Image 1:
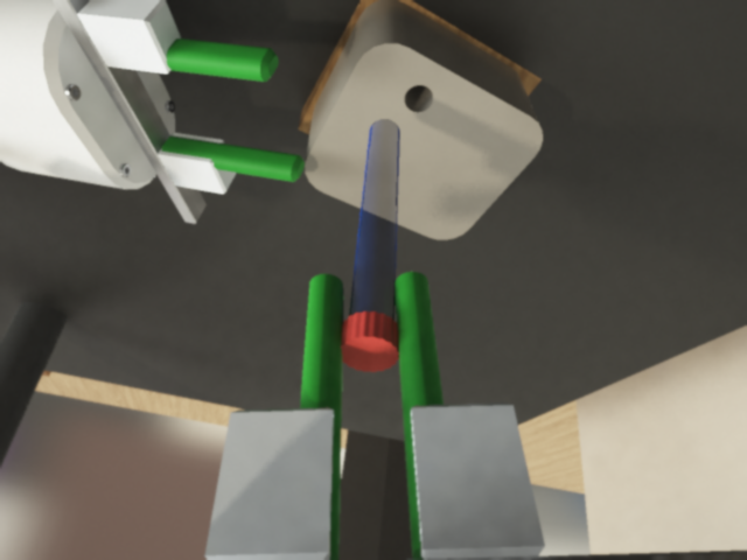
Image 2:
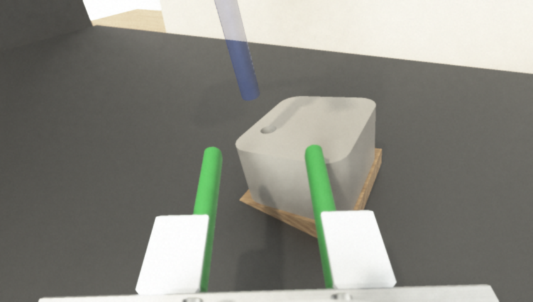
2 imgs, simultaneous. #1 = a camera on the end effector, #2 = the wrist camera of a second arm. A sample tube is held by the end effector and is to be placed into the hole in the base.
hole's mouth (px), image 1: [418, 99]
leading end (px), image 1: [384, 131]
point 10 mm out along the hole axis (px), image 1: [420, 113]
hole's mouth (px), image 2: [268, 129]
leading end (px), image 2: [251, 97]
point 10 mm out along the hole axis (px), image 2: [265, 114]
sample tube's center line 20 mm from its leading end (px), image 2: [241, 58]
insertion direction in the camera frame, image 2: [0.20, 0.84, 0.51]
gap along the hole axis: 26.3 mm
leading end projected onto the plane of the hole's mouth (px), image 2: [261, 140]
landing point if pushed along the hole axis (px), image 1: [383, 89]
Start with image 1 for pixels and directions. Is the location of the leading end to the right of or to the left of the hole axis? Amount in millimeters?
11.8 mm left
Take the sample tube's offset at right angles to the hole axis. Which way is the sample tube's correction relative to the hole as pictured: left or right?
Right
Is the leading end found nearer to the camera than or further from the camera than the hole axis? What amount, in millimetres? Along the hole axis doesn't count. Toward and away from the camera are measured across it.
4.6 mm nearer
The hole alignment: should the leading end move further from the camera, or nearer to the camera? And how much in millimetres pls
4.6 mm further
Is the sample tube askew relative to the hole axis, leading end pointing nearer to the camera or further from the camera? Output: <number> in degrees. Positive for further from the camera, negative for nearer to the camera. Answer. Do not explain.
1
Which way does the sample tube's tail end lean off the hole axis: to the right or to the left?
left
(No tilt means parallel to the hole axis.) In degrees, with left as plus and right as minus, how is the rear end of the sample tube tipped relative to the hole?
+3°
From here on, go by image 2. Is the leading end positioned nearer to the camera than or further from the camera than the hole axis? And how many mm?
11.5 mm nearer
